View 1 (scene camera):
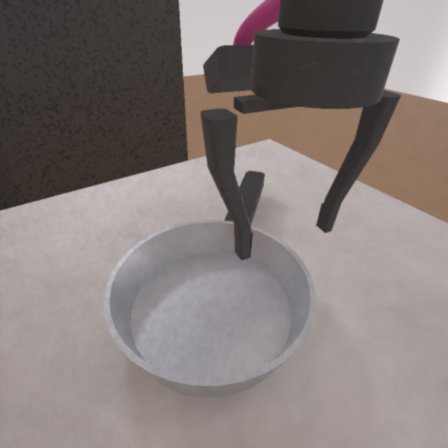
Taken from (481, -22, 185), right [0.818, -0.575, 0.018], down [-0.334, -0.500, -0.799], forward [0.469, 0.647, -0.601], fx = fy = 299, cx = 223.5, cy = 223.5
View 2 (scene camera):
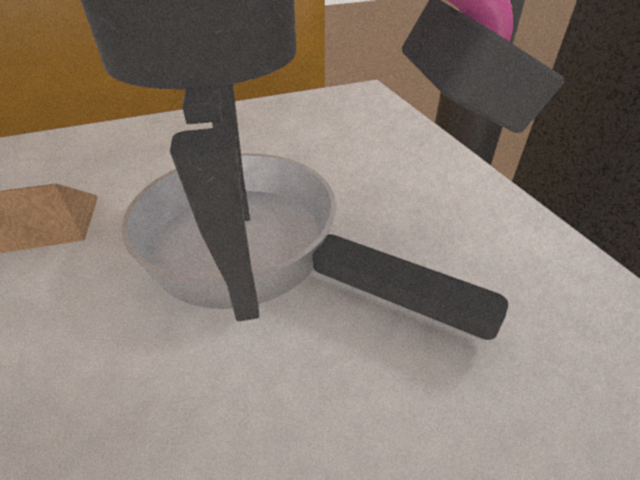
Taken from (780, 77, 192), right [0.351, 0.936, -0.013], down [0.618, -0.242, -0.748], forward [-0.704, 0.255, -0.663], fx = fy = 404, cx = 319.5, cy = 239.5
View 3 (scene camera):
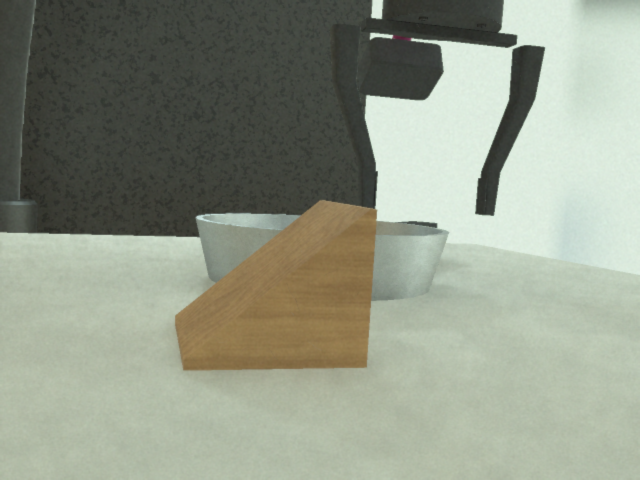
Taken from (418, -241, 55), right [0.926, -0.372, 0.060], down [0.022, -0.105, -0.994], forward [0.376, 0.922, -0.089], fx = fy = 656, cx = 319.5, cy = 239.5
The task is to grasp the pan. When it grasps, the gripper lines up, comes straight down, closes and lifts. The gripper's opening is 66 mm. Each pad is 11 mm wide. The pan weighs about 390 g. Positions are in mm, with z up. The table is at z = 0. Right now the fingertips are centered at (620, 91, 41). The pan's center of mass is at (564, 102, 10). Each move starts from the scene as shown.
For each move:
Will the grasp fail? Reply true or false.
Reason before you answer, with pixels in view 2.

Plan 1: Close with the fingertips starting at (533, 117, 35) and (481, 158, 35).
Open fingertips: (254, 176) and (288, 135)
Their height above the table: 35 mm
Way in: clear.
Between the pads: nothing. They close 3 mm short of it.
Answer: true

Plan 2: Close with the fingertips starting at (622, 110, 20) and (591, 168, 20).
Open fingertips: (281, 280) and (351, 225)
Their height above the table: 20 mm
Way in: a finger hits the pan at (280, 268).
Answer: true
